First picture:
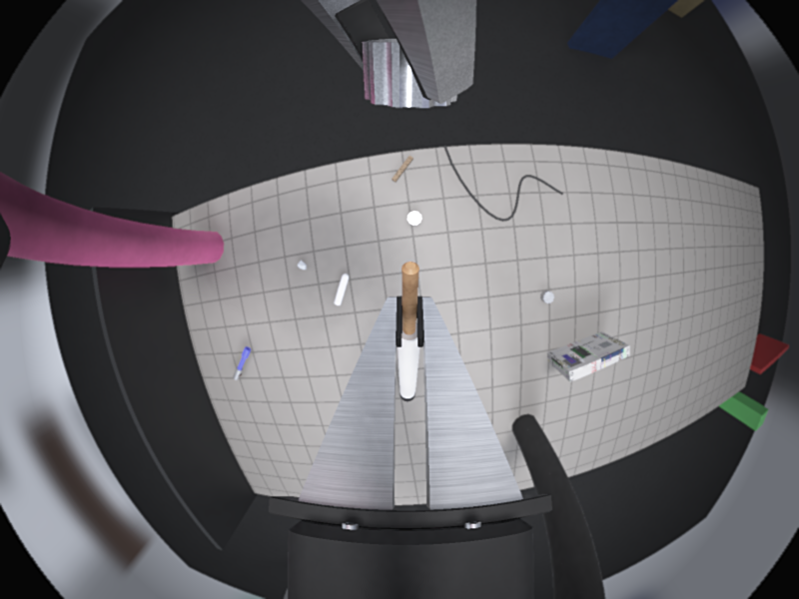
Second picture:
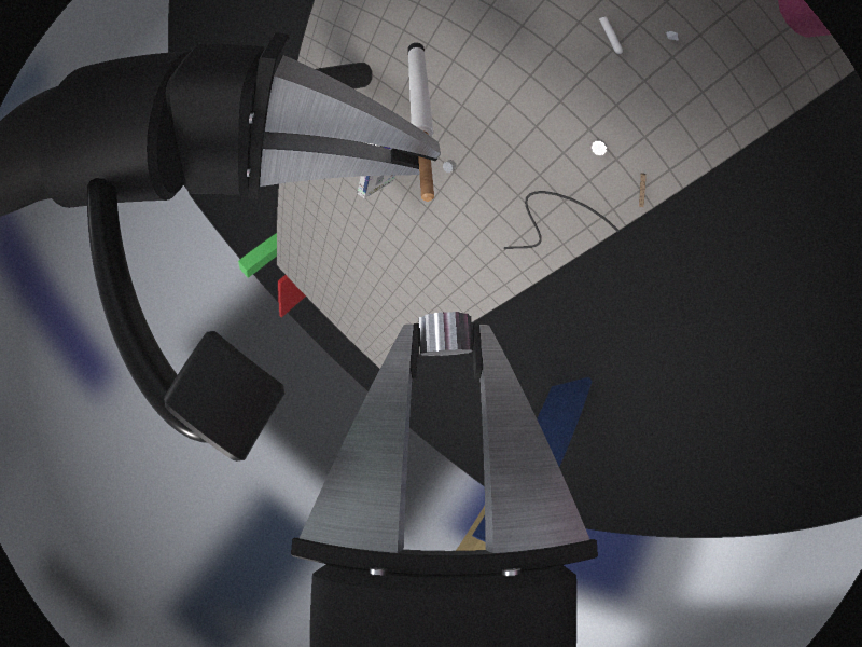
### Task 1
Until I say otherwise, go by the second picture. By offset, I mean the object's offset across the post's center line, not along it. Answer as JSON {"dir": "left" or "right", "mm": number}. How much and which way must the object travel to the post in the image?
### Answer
{"dir": "left", "mm": 3.0}
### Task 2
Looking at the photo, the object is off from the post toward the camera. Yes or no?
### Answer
No
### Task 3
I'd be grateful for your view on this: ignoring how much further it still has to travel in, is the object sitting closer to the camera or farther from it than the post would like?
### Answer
farther
